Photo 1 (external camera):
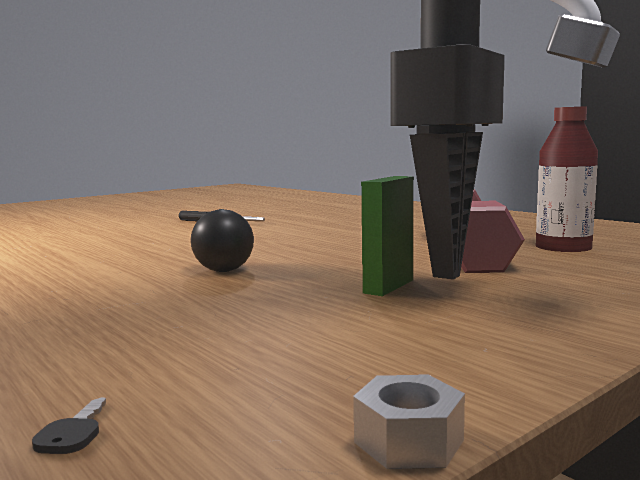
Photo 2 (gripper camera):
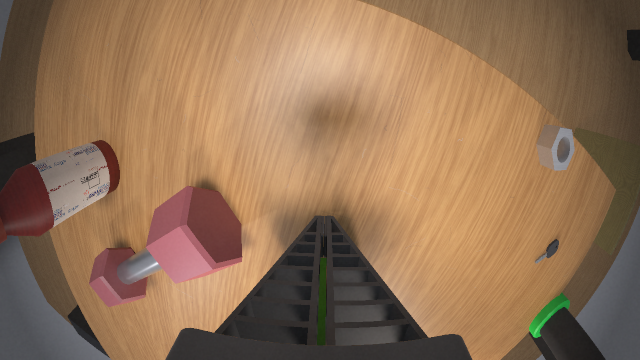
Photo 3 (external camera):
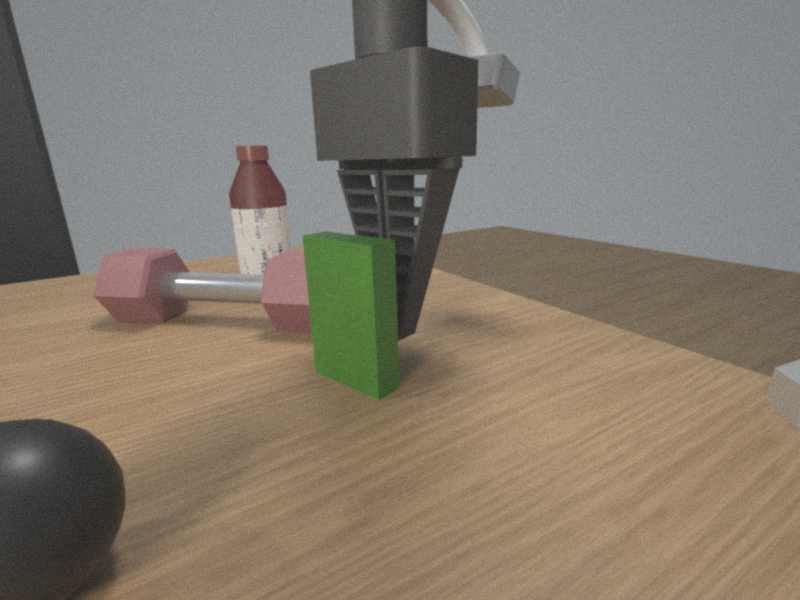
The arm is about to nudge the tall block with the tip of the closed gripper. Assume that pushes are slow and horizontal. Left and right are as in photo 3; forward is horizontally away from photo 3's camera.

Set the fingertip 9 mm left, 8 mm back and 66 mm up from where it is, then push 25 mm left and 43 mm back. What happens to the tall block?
It starts to tip over.
